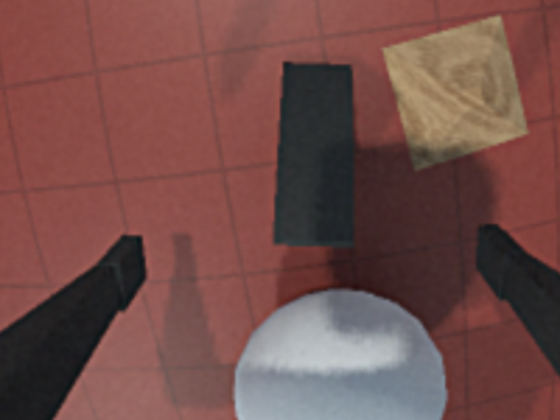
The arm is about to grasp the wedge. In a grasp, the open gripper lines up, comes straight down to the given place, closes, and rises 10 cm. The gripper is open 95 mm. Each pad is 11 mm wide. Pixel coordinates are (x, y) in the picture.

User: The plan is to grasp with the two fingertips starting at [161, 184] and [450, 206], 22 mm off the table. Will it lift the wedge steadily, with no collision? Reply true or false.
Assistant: true
